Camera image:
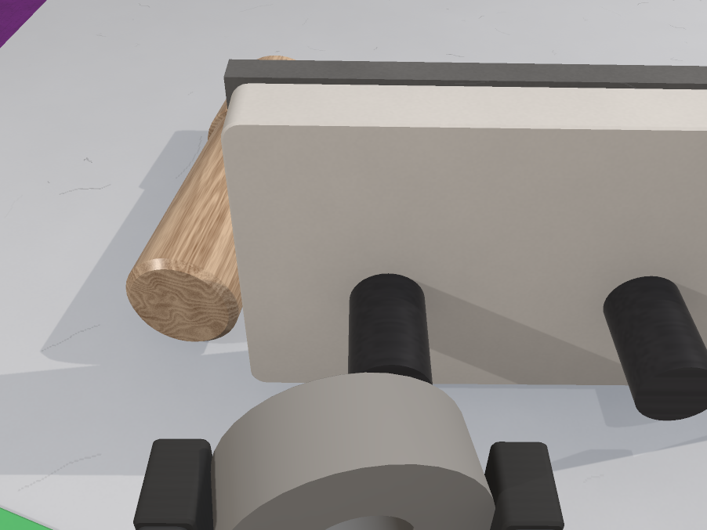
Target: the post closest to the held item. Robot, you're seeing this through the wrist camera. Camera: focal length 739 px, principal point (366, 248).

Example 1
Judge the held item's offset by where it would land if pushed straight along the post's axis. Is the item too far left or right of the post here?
left
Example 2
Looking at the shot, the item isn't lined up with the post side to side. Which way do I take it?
Right
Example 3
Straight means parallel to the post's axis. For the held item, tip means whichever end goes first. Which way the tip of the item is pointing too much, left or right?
It points too much to the left.
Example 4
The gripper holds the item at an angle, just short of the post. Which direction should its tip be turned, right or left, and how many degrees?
Right, 11 degrees
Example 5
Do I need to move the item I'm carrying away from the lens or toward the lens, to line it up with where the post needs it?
I need to move it away from the lens.
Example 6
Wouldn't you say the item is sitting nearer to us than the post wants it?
Yes
